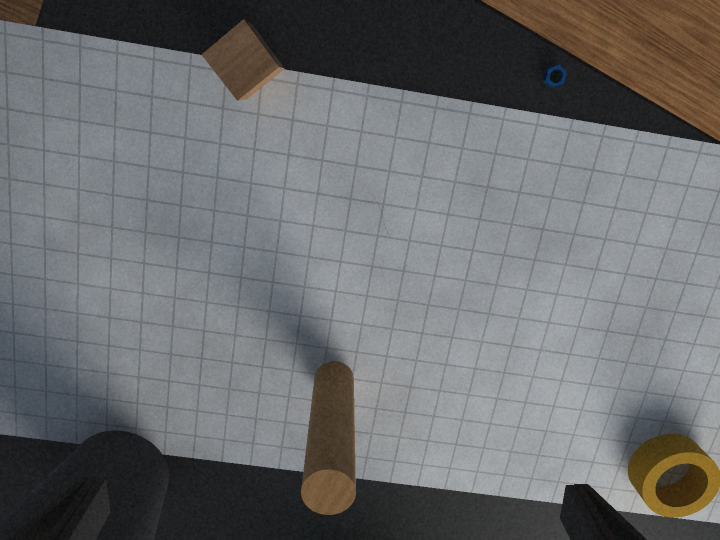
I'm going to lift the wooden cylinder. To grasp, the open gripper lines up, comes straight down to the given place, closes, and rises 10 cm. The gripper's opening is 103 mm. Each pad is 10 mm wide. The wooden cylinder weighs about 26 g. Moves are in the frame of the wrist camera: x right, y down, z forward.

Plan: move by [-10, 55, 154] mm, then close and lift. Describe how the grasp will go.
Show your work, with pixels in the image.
Open fingertips: [226, 482] and [432, 485]
Their height above the table: 66 mm
Way in: clear.
Between the pads: nothing. They close 6 mm to the side of it.
Answer: The fingers miss it, and close on air.

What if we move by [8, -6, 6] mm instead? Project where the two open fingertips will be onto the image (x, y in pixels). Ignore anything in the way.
[153, 460] and [586, 467]

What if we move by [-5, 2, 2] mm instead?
[90, 498] and [537, 504]

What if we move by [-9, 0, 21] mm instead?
[111, 463] and [502, 469]

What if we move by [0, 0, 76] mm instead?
[202, 410] and [487, 415]

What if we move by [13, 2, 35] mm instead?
[208, 451] and [562, 456]
